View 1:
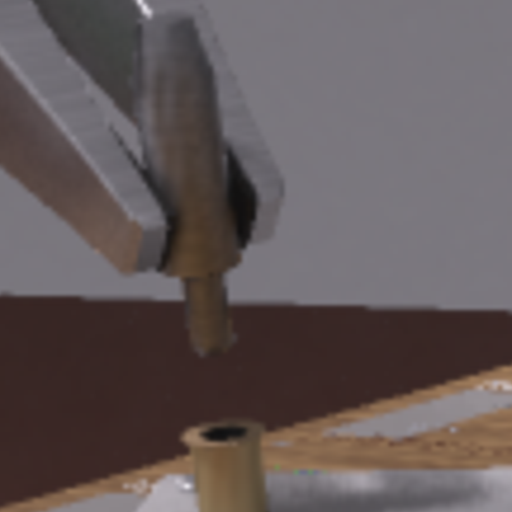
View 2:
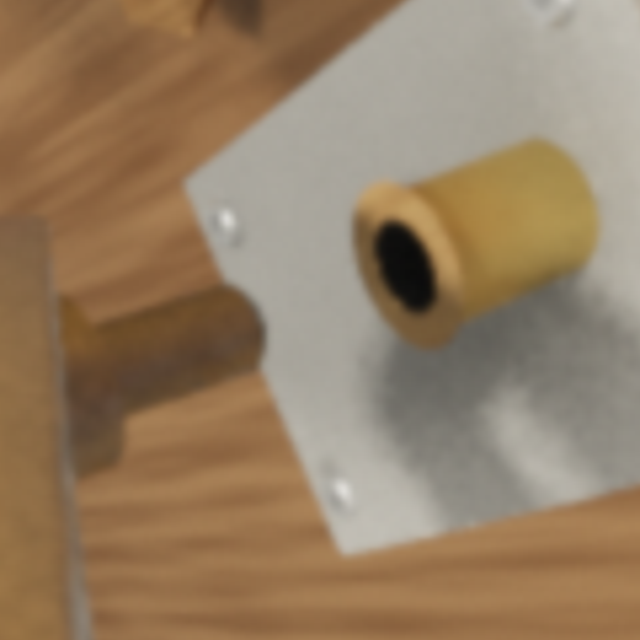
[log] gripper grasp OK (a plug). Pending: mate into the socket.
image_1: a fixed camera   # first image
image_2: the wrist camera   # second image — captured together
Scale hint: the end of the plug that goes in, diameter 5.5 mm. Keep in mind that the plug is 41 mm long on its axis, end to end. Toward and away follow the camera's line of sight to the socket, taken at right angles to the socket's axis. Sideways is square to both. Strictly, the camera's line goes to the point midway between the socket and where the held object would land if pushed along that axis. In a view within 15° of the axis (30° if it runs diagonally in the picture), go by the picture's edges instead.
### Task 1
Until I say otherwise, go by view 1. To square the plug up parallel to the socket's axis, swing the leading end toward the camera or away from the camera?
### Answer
toward
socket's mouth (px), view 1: (223,433)
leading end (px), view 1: (213,350)
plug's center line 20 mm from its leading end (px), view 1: (190,194)
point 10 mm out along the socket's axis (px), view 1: (214,358)
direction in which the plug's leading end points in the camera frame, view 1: [0.10, 0.86, 0.49]
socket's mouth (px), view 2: (405,266)
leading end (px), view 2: (249,323)
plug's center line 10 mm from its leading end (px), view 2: (95,375)
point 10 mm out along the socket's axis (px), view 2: (269,321)
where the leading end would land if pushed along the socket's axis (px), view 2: (402,262)
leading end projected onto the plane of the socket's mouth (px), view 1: (224,434)
